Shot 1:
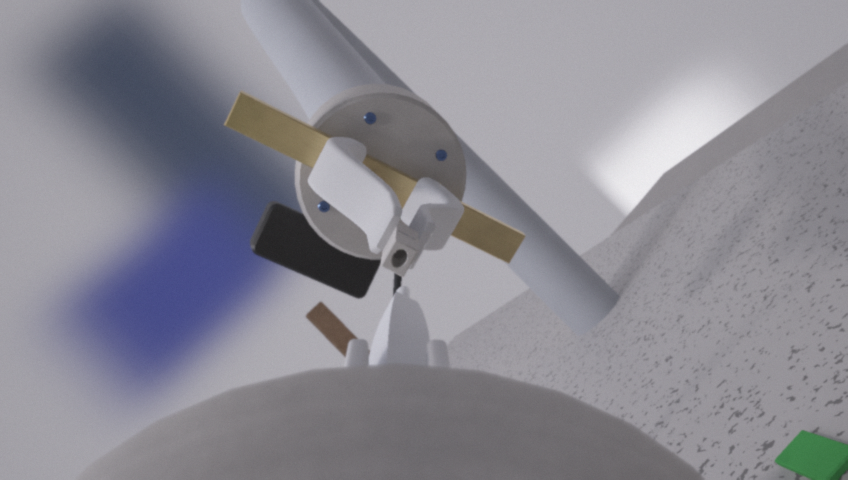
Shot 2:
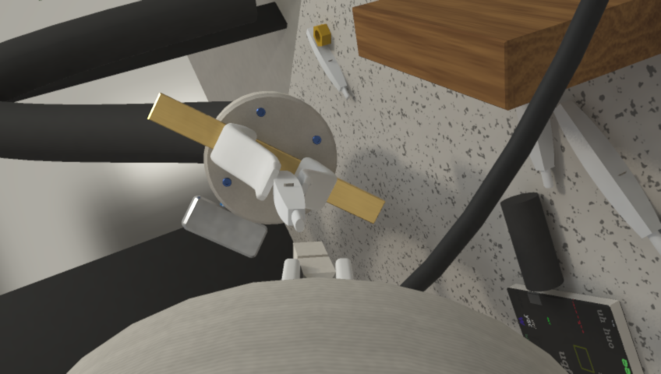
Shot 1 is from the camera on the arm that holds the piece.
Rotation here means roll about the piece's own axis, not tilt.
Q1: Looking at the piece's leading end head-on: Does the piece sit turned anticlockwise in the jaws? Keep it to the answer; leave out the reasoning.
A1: yes
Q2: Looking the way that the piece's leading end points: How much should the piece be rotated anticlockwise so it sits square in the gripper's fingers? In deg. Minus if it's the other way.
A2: 27
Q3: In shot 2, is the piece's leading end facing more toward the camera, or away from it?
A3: toward
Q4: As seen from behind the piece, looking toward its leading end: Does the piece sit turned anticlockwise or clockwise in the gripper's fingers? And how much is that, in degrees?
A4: 27° clockwise
